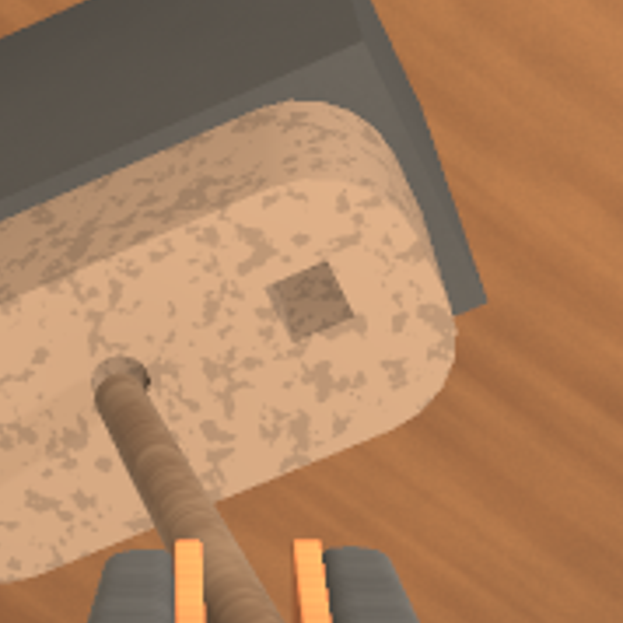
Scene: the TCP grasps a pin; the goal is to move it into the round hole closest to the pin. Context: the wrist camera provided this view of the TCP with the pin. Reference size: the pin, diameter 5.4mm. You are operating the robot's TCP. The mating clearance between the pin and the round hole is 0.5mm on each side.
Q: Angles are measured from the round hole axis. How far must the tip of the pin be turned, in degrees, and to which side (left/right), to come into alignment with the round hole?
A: 10.1 degrees, right
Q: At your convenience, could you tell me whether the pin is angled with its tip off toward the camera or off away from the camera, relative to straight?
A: Away
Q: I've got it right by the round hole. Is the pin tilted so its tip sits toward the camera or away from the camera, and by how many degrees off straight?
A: Tip away from the camera, 15.1°
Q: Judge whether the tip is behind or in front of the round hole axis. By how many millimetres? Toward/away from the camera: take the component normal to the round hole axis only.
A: 0 mm
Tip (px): (119, 398)
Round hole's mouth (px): (120, 381)
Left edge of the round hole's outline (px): (91, 380)
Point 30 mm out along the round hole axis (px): (114, 555)
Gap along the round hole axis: 4 mm
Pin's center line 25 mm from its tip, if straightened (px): (114, 544)
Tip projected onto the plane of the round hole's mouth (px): (120, 378)
